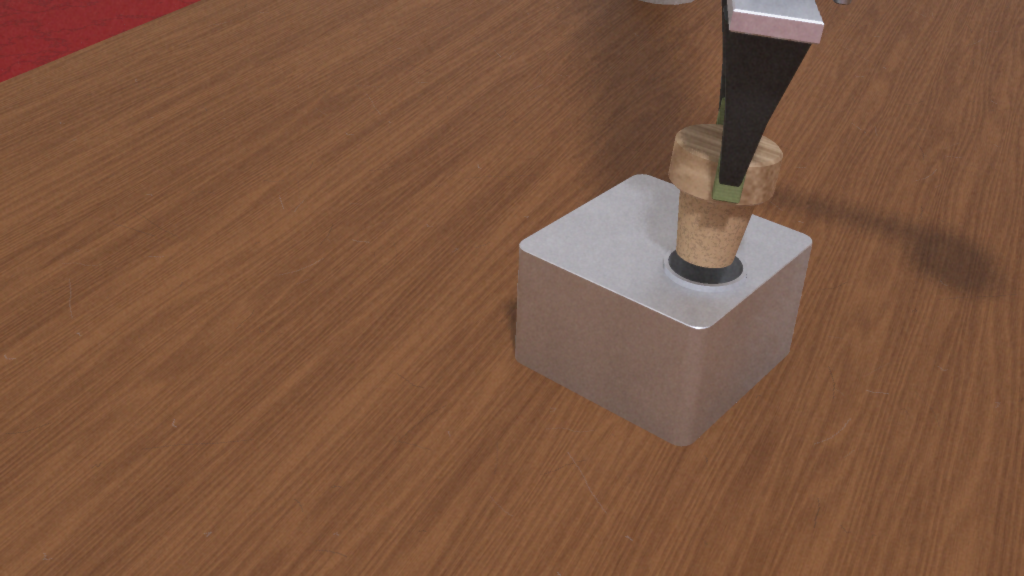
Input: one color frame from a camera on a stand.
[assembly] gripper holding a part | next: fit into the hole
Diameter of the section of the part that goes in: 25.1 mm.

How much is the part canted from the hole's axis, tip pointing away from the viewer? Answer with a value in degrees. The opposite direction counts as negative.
-4.7
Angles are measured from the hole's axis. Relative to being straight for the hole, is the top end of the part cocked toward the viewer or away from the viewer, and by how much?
Away from the viewer, 4.7°
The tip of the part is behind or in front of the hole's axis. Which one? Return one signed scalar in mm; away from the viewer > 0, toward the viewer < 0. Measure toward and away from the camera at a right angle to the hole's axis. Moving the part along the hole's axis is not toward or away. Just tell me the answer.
+1
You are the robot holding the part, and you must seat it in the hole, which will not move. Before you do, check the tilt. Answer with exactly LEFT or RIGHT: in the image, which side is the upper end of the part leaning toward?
RIGHT
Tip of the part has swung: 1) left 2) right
1
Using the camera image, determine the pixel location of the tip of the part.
(704, 254)
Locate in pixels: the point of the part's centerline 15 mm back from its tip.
(713, 215)
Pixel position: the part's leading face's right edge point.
(733, 259)
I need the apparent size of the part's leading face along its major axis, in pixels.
58 px
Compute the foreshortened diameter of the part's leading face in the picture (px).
25 px
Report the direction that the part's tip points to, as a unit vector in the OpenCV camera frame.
[-0.11, 0.87, 0.49]
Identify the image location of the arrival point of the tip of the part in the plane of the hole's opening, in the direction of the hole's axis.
(703, 262)
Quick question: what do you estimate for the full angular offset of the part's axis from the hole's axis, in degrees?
5.9°
